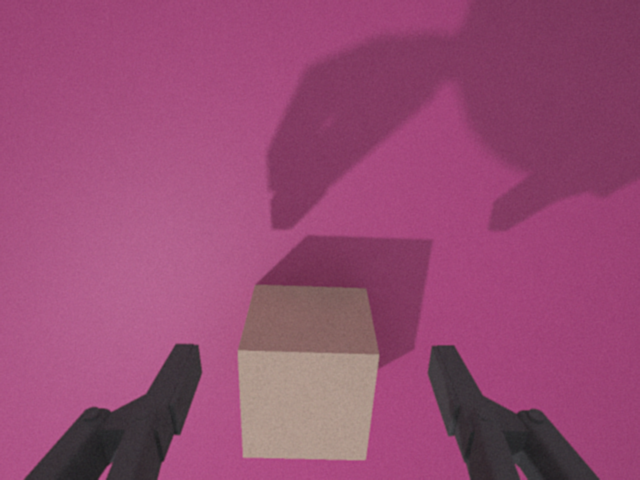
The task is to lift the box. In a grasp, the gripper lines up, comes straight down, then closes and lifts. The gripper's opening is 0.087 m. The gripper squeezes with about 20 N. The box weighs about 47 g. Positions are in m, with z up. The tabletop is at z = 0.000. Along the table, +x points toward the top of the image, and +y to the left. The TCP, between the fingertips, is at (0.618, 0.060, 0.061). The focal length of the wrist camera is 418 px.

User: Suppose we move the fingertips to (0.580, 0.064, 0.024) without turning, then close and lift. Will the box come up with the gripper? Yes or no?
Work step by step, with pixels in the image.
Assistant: Open fingertips: (219, 367) and (393, 368)
Their height above the table: 0.024 m
Way in: clear.
The fingers overlap it by 0.028 m from their tips.
Width at the pads: 0.057 m
Once gripped, the pads press on it head-on.
Weight: about 47 g
Center of mass: (307, 368), 0.002 m horizontally from the middle of where it's gripped
The pads can hold that.
Answer: Yes
